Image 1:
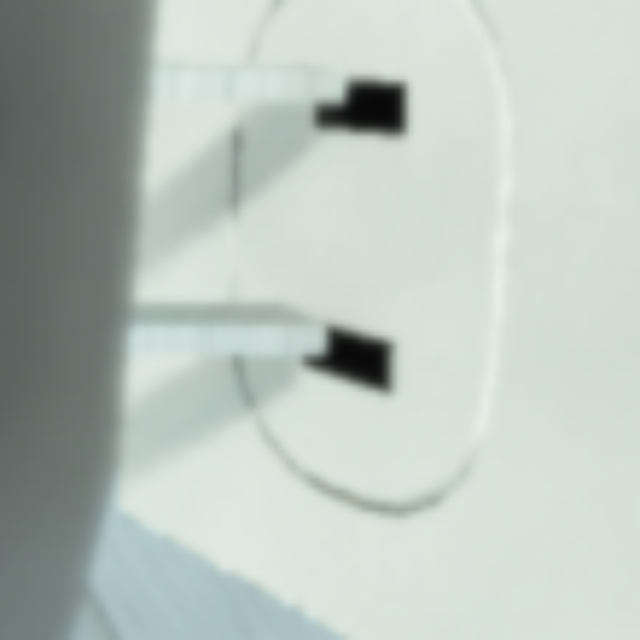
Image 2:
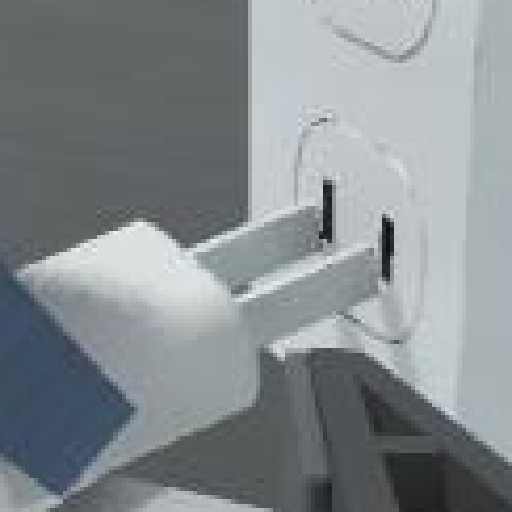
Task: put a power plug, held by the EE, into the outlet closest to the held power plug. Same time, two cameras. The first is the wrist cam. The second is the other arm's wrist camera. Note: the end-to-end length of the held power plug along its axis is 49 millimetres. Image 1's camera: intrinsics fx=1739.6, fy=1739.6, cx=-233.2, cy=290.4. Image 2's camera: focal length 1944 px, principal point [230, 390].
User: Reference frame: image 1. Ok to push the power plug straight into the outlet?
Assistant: No. Tilt the power plug's tail end 2 degrees down in the image and 12 degrees closer to the camera, pivoting on its tip. Roll it 2 degrees counterclockwise, as seen from its tail end. Shift the power plug 1 mm down in the image and 2 mm closer to the camera. Then guide it straight in.

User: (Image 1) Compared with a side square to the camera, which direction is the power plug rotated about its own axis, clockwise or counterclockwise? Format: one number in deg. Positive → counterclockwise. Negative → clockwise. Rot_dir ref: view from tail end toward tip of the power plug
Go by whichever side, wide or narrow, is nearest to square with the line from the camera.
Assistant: -8
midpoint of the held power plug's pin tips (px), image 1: [317, 206]
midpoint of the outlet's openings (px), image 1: [352, 232]
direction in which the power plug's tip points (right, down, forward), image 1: [1.00, 0.00, 0.08]
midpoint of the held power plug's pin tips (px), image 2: [345, 245]
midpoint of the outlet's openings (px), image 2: [356, 230]
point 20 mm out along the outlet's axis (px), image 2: [195, 264]
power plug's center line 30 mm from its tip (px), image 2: [105, 349]
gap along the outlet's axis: 1 mm
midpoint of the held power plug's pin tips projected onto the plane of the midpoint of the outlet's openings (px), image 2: [351, 243]
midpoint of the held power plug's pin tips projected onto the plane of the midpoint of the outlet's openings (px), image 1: [329, 205]

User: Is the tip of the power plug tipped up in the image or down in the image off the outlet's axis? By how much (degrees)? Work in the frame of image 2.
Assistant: up, 11 degrees
